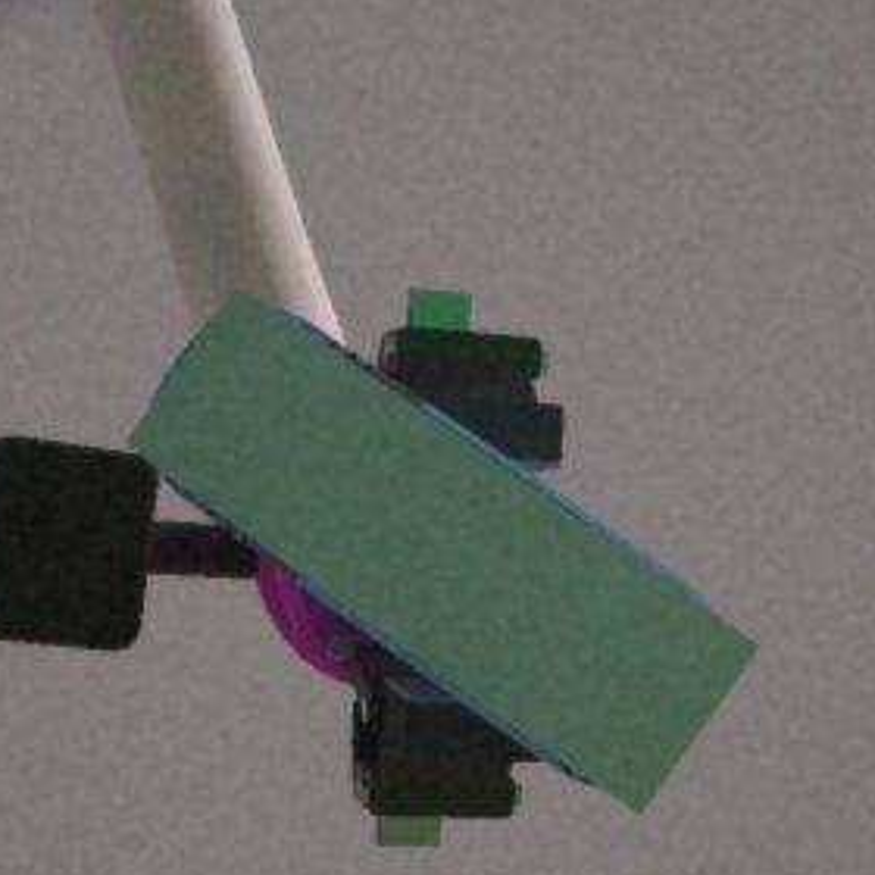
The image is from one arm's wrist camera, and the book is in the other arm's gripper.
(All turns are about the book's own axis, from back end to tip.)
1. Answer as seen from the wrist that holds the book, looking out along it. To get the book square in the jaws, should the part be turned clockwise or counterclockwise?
clockwise
